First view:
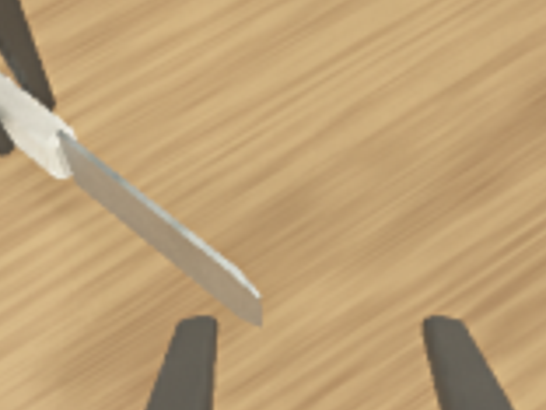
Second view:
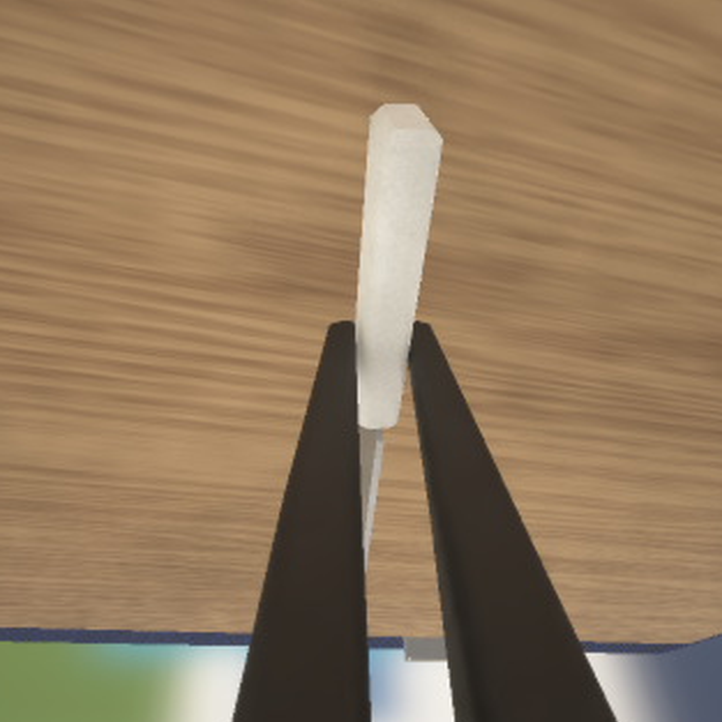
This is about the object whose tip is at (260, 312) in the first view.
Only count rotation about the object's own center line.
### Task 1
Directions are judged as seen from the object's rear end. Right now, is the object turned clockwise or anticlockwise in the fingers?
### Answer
anticlockwise

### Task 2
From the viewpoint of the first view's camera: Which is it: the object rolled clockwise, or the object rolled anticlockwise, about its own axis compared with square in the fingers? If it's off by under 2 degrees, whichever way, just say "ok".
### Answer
clockwise
